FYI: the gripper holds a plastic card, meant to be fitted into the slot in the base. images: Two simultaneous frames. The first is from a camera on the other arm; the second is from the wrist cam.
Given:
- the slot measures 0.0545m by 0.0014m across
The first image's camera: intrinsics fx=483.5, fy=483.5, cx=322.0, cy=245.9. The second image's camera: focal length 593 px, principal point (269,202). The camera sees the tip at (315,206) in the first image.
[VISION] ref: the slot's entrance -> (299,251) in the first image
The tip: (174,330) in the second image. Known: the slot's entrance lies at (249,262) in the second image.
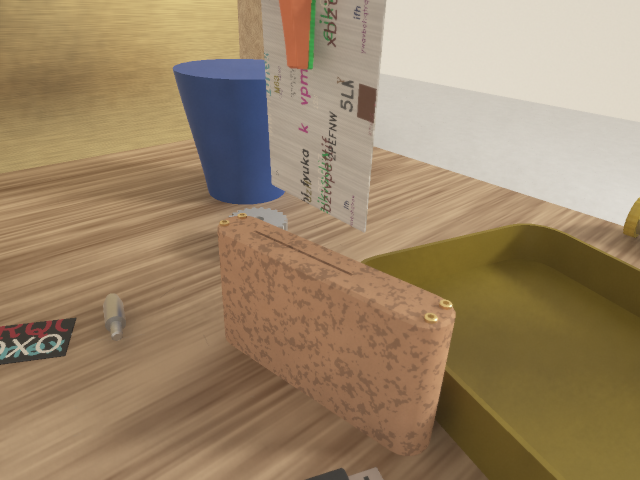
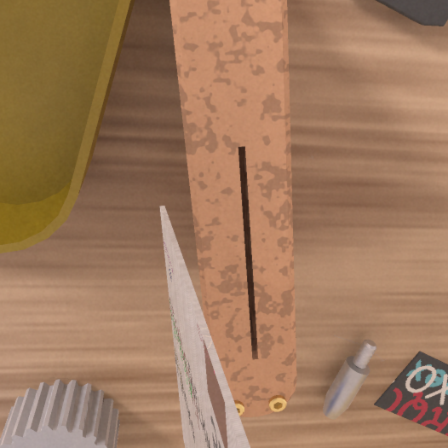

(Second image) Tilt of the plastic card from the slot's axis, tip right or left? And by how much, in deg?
left, 9°
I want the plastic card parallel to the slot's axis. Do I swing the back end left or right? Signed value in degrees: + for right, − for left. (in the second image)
-9
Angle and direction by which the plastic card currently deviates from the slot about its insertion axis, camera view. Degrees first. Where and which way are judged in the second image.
2° clockwise
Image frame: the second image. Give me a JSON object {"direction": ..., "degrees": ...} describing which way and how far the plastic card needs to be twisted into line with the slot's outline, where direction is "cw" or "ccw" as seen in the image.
{"direction": "ccw", "degrees": 2}
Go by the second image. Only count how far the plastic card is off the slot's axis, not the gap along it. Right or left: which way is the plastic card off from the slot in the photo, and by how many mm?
Left, 16.8 mm
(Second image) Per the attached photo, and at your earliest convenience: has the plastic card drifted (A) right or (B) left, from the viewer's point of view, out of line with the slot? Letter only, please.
B
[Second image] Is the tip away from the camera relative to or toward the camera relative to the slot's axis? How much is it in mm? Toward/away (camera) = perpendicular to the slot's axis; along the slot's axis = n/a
away, 6.5 mm
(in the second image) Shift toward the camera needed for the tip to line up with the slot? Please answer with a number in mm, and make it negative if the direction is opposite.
6.5
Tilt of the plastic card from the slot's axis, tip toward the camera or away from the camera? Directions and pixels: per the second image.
away
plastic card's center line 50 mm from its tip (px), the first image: (316,93)
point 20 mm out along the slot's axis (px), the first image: (300,206)
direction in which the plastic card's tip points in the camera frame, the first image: [-0.02, 0.78, 0.63]
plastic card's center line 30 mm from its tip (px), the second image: (199,428)
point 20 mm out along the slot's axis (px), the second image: (259,317)
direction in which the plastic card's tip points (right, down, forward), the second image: [-0.28, -0.32, 0.91]
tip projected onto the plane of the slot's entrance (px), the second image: (175,294)
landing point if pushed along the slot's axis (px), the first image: (314,233)
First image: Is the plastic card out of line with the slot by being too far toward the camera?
No
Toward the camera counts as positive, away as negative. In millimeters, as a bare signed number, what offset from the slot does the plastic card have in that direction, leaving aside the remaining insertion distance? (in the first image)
-16.9
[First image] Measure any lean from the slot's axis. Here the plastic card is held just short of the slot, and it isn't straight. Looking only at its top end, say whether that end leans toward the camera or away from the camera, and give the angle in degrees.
Toward the camera, 10°
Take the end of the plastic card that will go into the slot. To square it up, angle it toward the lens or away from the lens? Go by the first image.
Toward the lens
